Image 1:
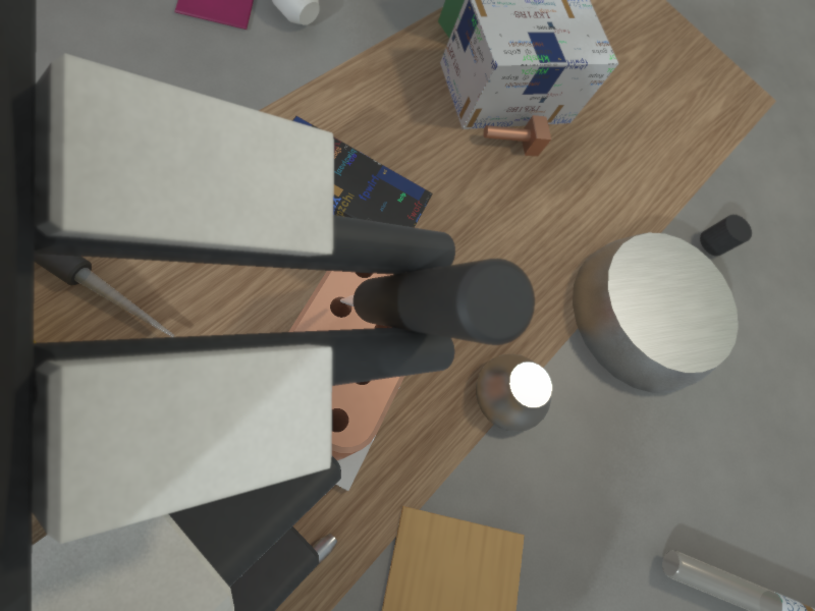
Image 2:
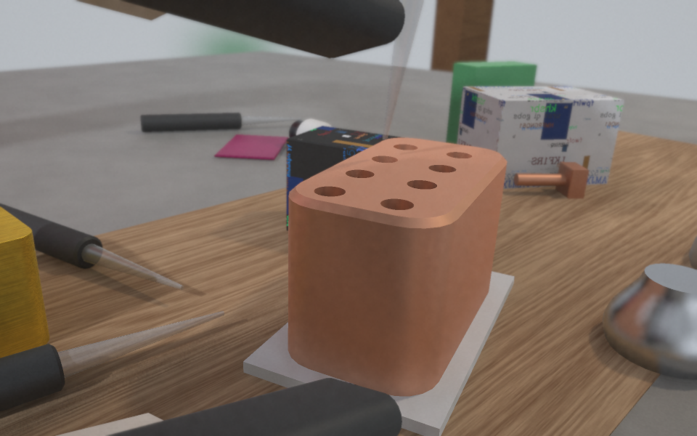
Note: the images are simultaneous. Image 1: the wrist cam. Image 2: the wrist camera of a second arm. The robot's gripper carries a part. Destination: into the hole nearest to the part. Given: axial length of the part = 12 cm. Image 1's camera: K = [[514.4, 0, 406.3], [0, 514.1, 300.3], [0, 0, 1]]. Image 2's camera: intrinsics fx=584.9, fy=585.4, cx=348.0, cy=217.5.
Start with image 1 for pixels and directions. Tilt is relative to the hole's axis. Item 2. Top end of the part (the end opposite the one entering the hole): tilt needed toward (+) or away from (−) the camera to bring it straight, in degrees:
-18°
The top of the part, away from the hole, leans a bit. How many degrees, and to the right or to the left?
10° to the right
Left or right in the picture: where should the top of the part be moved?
Left
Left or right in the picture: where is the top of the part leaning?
Right
